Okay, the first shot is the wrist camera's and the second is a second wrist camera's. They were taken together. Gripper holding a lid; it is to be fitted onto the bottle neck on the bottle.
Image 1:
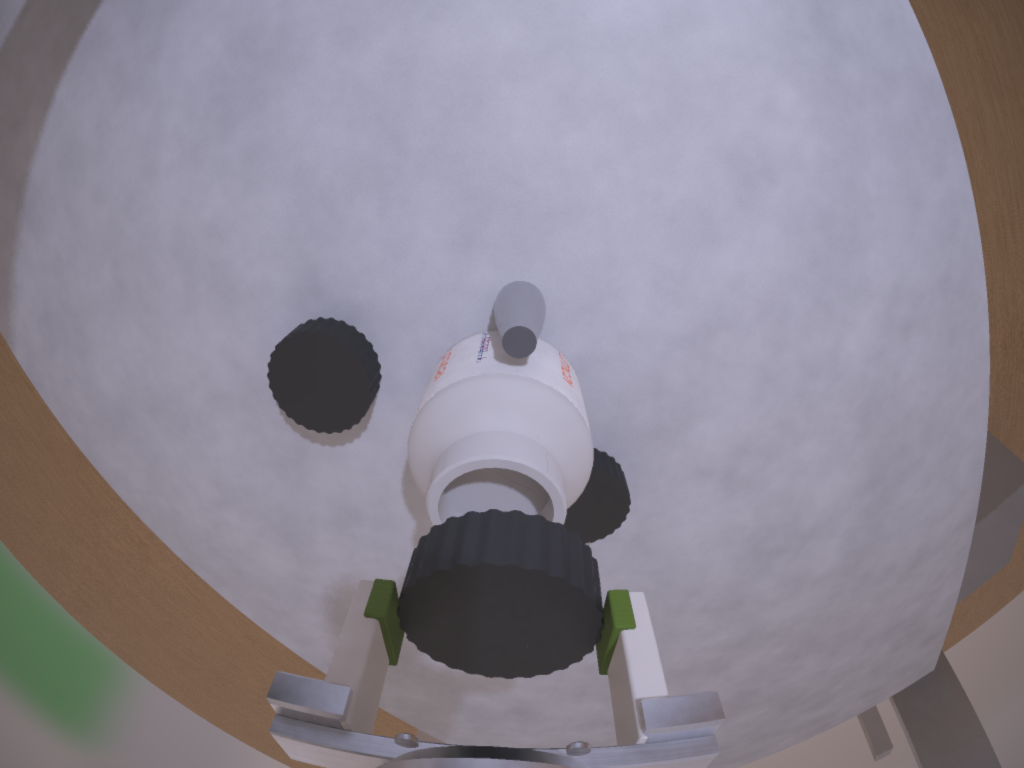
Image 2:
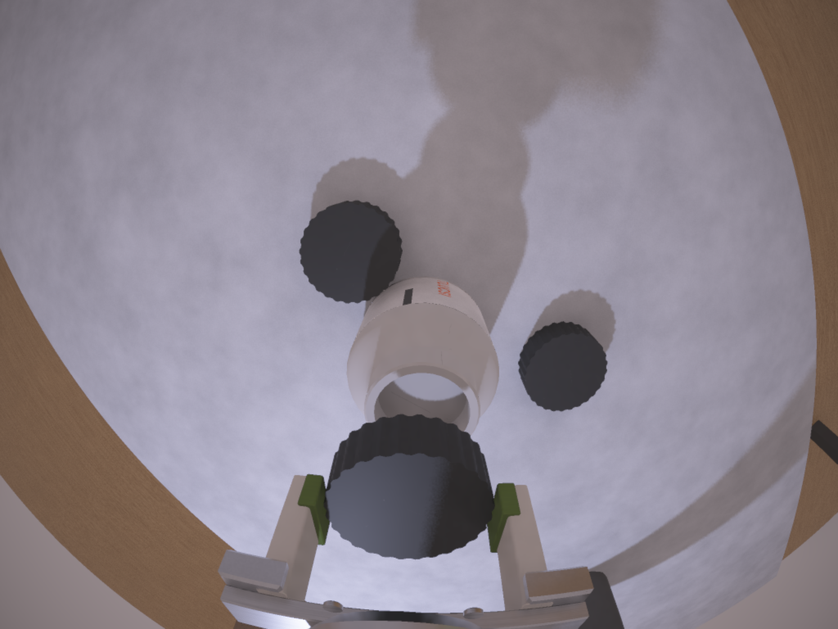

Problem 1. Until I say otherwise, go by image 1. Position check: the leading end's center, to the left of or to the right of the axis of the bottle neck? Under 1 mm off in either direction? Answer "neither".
Right

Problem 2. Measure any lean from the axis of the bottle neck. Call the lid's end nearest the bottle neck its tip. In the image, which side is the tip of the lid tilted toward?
Right

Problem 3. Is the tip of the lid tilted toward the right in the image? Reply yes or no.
yes

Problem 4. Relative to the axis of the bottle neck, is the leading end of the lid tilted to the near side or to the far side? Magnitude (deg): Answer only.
Far side, 0.7°

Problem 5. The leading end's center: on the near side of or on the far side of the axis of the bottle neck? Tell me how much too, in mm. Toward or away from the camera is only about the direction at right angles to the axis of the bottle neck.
Near side, 4.5 mm

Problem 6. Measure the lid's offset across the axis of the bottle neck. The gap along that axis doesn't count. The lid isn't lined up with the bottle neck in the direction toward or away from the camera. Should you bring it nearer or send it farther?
Farther
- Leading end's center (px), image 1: (504, 578)
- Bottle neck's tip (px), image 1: (495, 513)
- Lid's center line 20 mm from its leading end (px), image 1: (499, 628)
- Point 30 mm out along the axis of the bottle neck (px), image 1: (491, 572)
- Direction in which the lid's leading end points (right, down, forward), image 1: [0.06, -0.44, 0.90]
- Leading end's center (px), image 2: (409, 475)
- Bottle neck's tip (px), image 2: (422, 414)
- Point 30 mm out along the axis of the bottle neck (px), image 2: (421, 457)
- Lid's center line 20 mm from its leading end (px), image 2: (409, 513)
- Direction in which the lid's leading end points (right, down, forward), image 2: [-0.02, -0.36, 0.93]
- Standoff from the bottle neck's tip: 36.2 mm
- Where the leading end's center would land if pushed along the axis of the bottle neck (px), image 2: (412, 422)
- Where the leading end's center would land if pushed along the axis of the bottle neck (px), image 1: (507, 505)

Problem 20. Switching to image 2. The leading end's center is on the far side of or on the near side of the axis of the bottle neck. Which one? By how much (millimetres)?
Far side, 4.4 mm

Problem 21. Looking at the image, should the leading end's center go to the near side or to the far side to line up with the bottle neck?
Near side

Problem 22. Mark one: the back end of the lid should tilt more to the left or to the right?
left
